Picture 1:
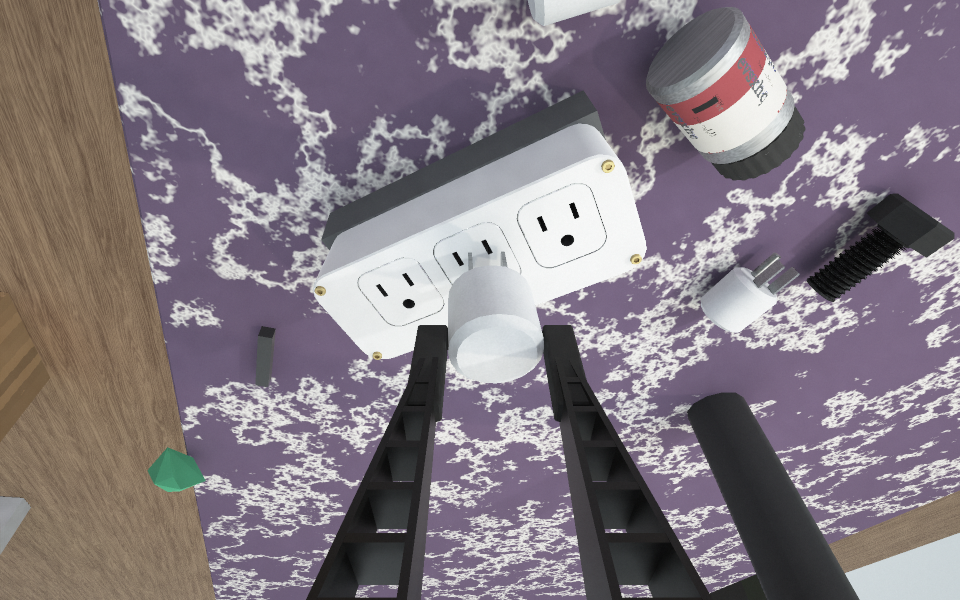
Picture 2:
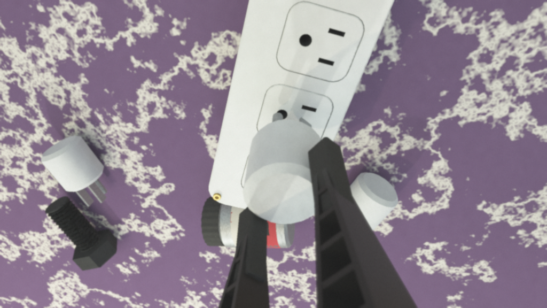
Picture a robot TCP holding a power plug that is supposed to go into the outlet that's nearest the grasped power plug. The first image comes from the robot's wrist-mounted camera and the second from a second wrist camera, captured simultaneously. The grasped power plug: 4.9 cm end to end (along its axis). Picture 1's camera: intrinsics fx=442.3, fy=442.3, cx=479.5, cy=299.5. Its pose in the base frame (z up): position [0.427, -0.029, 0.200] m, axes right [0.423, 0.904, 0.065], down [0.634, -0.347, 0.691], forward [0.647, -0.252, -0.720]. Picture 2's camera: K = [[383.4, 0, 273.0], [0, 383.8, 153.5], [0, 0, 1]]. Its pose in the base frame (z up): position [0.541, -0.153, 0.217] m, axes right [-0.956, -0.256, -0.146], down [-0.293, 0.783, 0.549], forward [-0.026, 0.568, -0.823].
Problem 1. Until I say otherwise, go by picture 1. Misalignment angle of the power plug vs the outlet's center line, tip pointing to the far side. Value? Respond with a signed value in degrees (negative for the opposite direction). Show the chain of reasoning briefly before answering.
If it were straight, the power plug would be seen about 34° from end-on
It's seen about 33° from end-on
Its back end leans 34 - 33 = 1° to the near side, so its tip points to the far side
Final answer: 1

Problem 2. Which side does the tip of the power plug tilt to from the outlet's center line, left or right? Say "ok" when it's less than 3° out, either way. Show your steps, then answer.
Tip at (486, 269)
30 mm back along its center line: (492, 317)
If it were straight, that would be at (488, 318)
The difference has a component of 3.7 px right
At about 2.9 px/mm, that's 3.7 / 2.9 = 1.3 mm
Its back end leans asin(1.3 / 30) = 2° that way, so its tip points left
Final answer: ok

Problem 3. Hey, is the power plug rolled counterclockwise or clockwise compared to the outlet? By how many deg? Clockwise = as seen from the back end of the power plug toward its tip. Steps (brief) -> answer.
Across its tip, its midline runs from (468, 270) to (503, 269)
Matched to the outlet, that would run from (470, 276) to (502, 262)
So it's rolled about 25° clockwise
Final answer: 25° clockwise

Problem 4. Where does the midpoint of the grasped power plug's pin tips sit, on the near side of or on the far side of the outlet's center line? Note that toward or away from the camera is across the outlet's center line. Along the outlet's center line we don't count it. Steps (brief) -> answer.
Picture 1: tip at (486, 269), outlet at (478, 262)
Picture 2: tip at (287, 123), outlet at (294, 117)
Let g be the gap along the axis, d the offset away from picture 1's camera, and s the offset to the right in picture 1
s ≈ 3.1 mm
In picture 1 it looks 2.8 mm out along the axis: 0.55 g + 0.84 d - 0.01 s = 2.8
In picture 2 it looks 2.8 mm out along the axis: 0.5 g - 0.56 d + 0.66 s = 2.8
Solving: g = 3.0 mm, d = 1.4 mm
Final answer: Far side

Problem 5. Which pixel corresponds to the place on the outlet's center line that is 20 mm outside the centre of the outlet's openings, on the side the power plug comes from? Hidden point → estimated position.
(478, 292)

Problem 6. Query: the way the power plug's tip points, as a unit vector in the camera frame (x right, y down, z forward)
[-0.06, -0.60, 0.80]

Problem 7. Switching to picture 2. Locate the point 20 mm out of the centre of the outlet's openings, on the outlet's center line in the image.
(294, 141)

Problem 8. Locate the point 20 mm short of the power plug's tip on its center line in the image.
(286, 150)

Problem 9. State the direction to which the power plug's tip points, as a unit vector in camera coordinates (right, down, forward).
[0.05, -0.61, 0.79]

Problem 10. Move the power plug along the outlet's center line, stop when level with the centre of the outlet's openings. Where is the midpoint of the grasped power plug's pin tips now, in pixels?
(287, 120)

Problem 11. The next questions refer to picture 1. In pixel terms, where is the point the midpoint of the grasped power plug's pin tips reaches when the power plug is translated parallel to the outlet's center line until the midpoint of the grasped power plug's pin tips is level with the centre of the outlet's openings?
(485, 265)
